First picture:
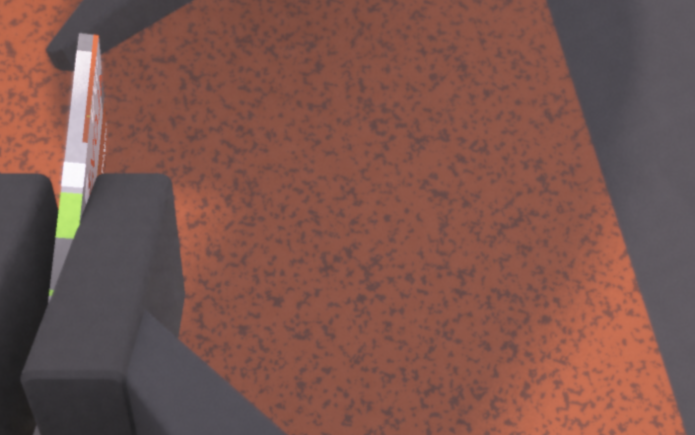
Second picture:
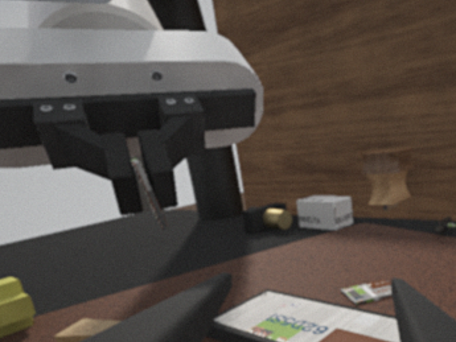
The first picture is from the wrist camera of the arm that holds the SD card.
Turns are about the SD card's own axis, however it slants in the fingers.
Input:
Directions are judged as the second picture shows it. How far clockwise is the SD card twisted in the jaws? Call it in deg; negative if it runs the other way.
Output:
-11
